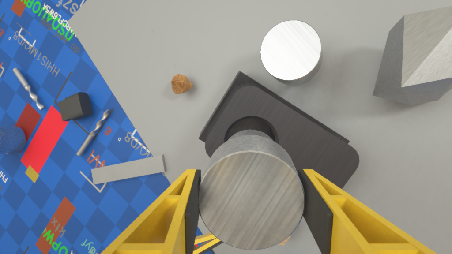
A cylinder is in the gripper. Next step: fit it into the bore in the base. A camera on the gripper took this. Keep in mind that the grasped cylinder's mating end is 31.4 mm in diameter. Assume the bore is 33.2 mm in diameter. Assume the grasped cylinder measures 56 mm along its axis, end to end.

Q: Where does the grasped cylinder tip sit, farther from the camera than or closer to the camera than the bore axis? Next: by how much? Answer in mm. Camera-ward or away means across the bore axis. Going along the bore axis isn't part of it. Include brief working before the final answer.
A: Tip at [250, 156], bore at [251, 142]
Gap along the axis ≈ 37.7 mm
Pushed straight in, it lands at [246, 139]
Its miss has a component of 4.6 px closer to the camera
Scale that way ≈ 1.42 px/mm
Offset = 4.6 / 1.42 = 3.2 mm
=> Closer, 3.2 mm
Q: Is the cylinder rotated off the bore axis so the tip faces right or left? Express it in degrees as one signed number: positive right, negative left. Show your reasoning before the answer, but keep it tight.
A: Tip at [250, 156]
50 mm back along its center line: [250, 195]
If it were straight, that would be at [260, 196]
The difference has a component of 9.0 px left
At about 2.51 px/mm, that's 9.0 / 2.51 = 3.6 mm
Its back end leans asin(3.6 / 50) = 4° that way, so its tip points right
=> 4
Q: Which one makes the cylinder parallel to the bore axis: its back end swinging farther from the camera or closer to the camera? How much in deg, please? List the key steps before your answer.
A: Tip at [250, 156]
50 mm back along its center line: [250, 195]
If it were straight, that would be at [260, 196]
The difference has a component of 2.7 px closer to the camera
At about 2.33 px/mm, that's 2.7 / 2.33 = 1.2 mm
Its back end leans asin(1.2 / 50) = 1° that way, so its tip points farther from the camera
=> Farther, 1°
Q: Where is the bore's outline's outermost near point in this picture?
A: [244, 119]
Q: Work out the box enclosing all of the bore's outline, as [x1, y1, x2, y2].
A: [226, 119, 275, 165]
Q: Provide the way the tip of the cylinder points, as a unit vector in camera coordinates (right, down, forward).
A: [0.08, -0.21, 0.97]
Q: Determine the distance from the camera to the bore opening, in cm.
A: 21.0 cm
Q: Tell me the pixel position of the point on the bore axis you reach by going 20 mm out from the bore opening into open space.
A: [253, 151]
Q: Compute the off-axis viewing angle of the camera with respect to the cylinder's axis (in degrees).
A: 18°
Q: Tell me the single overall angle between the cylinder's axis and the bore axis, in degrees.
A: 4°
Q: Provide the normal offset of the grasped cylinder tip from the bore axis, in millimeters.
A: 4.3 mm
